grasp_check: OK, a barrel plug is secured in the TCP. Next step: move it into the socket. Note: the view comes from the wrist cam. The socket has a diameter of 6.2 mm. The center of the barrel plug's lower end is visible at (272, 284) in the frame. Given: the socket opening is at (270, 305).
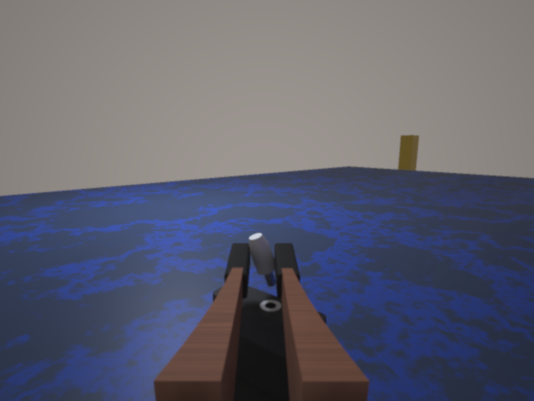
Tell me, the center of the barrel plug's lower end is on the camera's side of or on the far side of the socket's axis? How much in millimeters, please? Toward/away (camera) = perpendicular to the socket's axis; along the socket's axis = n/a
20.7 mm to the far side

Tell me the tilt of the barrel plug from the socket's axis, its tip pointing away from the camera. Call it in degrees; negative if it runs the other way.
6

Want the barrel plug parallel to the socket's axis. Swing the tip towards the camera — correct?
Yes

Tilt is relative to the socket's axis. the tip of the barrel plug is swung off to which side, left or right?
right

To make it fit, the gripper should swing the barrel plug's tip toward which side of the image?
Left
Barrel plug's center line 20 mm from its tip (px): (262, 256)
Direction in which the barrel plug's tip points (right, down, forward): [0.30, 0.92, 0.25]
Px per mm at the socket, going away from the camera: 1.0
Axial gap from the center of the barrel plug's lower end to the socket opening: 1.7 mm
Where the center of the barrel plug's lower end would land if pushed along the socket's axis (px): (272, 287)
